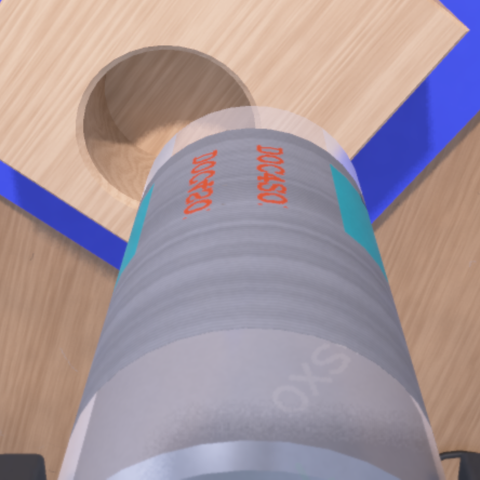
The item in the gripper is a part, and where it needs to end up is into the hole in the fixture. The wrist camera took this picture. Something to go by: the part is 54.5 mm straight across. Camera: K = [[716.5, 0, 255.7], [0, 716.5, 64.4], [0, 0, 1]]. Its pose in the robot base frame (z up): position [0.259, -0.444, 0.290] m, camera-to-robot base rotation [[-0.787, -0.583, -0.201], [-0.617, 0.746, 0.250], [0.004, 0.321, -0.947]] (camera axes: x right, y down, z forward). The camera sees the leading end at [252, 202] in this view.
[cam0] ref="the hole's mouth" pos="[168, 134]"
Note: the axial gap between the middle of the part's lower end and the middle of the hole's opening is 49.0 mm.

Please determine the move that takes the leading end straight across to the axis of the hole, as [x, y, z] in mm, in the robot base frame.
[19.2, 19.0, 0.0]

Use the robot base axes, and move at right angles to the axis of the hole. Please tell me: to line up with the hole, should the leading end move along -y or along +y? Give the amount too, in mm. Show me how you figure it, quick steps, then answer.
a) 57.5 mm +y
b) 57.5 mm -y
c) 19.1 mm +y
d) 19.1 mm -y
Move right ≈ -26.1 mm, along [-0.87, -0.50, 0.00]
Move to the far side ≈ 6.9 mm, along [-0.50, 0.87, 0.00]
y: -26.1 × -0.5 + 6.9 × 0.87 = 19.1 mm
So: c

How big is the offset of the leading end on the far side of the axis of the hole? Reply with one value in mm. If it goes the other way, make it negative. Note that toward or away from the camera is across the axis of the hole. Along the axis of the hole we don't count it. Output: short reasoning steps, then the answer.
Leading end at [252, 202], hole at [168, 134]
Gap along the axis ≈ 49.0 mm
Pushed straight in, it lands at [252, 125]
Its miss has a component of 19.9 px to the near side
Scale that way ≈ 2.87 px/mm
Offset = 19.9 / 2.87 = 6.9 mm
So: -6.9

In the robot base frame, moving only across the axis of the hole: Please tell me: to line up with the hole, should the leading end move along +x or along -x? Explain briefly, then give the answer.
Move right ≈ -26.1 mm, along [-0.87, -0.50, 0.00]
Move to the far side ≈ 6.9 mm, along [-0.50, 0.87, 0.00]
x: -26.1 × -0.87 + 6.9 × -0.5 = 19.3 mm
So: +x

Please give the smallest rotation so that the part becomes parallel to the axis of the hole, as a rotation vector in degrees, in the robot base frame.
[0, 0, 0]

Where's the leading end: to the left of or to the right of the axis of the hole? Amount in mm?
26.1 mm right

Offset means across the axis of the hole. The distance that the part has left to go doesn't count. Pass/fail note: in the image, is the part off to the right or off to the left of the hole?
Off to the right
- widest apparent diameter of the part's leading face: 199 px
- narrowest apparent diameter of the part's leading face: 175 px
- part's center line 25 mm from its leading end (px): [252, 259]
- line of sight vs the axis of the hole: 25°
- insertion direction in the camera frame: [0.00, -0.32, 0.95]
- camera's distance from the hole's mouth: 23.2 cm
